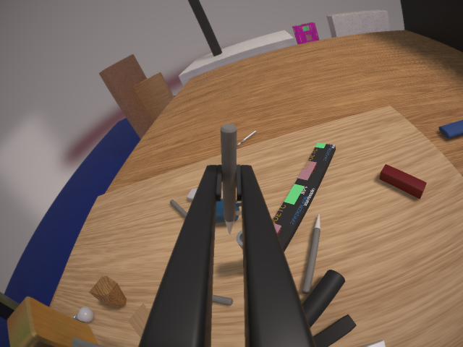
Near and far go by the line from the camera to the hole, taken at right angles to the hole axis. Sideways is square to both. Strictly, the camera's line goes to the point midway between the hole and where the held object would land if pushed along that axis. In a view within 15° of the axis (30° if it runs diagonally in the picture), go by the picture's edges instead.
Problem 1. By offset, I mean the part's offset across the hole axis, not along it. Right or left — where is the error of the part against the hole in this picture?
Left
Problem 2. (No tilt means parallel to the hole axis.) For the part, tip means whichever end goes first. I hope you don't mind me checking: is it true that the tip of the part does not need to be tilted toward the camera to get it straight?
No
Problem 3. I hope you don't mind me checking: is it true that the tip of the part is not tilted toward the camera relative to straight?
Yes
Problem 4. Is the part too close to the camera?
Yes.
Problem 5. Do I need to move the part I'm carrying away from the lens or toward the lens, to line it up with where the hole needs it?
I need to move it away from the lens.
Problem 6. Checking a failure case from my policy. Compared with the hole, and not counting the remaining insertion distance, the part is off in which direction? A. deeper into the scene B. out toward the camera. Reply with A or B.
B
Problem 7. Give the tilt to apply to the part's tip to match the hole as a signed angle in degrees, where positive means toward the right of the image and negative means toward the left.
+18°
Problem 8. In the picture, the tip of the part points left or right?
left
